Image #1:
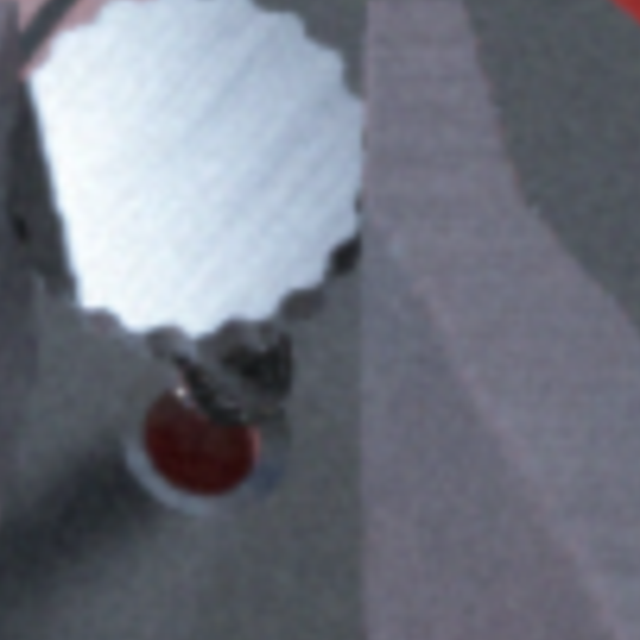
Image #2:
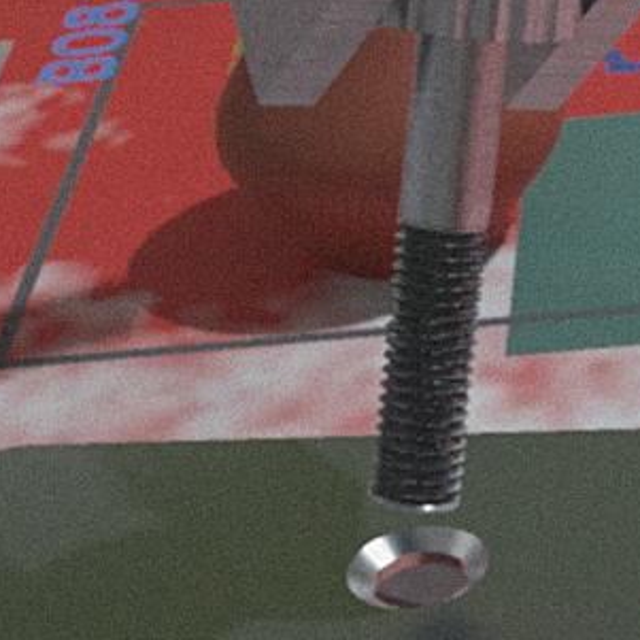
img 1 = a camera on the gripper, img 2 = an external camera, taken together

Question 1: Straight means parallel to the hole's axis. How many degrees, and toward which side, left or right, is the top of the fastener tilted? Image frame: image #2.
15 degrees, right

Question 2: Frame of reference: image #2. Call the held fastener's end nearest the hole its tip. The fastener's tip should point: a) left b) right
b

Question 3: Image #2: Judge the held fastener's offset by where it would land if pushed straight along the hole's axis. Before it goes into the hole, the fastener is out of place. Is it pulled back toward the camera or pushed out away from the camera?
Pulled back

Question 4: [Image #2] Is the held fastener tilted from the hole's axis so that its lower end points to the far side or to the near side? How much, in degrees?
Near side, 14°

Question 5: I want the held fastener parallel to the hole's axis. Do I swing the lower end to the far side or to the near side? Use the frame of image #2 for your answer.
Far side
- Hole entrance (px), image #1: [206, 433]
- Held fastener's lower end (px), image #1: [237, 373]
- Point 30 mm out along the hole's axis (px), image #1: [338, 272]
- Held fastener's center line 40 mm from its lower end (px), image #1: [197, 200]
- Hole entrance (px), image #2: [417, 566]
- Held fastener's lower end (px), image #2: [413, 500]
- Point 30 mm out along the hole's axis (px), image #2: [367, 264]
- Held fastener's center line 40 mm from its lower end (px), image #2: [463, 39]
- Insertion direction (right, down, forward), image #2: [0.12, 0.91, 0.40]
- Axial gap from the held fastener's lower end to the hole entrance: 7.7 mm
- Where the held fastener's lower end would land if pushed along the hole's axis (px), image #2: [426, 575]
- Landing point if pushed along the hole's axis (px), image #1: [206, 411]

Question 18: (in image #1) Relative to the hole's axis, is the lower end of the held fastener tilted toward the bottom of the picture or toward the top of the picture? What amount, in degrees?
Up, 8°
